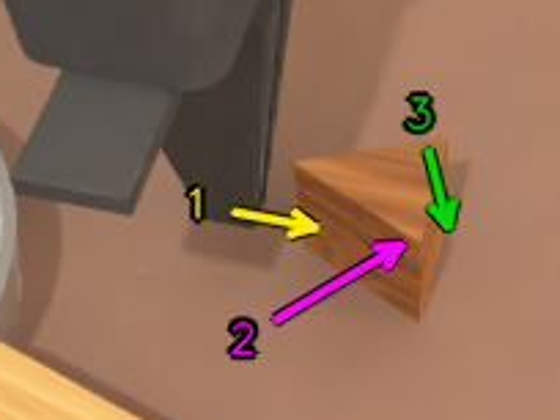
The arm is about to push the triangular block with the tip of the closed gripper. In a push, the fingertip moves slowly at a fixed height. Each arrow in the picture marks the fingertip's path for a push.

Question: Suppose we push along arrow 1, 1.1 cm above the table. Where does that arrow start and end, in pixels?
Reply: From (235, 212) to (314, 227)

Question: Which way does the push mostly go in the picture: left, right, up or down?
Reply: right

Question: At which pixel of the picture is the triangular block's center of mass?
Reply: (388, 223)

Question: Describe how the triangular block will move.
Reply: It slides along with almost no turn.
